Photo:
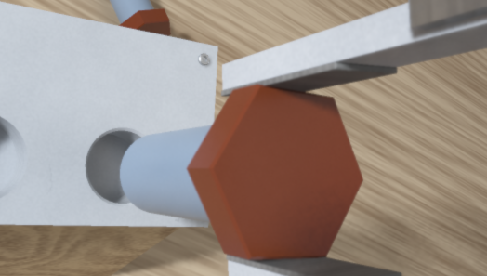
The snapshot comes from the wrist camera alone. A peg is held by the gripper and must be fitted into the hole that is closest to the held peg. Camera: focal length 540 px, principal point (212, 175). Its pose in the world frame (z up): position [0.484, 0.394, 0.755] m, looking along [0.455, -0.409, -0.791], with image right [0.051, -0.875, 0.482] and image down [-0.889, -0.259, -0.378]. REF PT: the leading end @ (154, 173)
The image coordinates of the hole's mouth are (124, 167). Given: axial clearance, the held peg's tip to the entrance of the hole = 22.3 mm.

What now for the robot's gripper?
Move the peg 2.0 mm up in the image and 0.5 mm towards the camera. Then slide it straight in.
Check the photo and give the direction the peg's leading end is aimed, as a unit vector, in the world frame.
[0.37, 0.08, -0.92]
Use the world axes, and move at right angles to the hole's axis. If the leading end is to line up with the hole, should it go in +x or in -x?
+x
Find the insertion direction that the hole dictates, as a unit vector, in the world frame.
[0.37, 0.08, -0.92]
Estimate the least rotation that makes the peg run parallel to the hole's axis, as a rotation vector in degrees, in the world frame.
[0, 0, 0]
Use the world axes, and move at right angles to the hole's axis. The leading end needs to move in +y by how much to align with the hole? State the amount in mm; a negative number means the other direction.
1.1
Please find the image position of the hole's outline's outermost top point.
(123, 130)
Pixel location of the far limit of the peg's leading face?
(183, 173)
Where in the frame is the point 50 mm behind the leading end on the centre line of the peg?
(258, 174)
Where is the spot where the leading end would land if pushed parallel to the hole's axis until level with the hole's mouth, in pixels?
(125, 173)
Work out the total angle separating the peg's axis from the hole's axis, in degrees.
0°
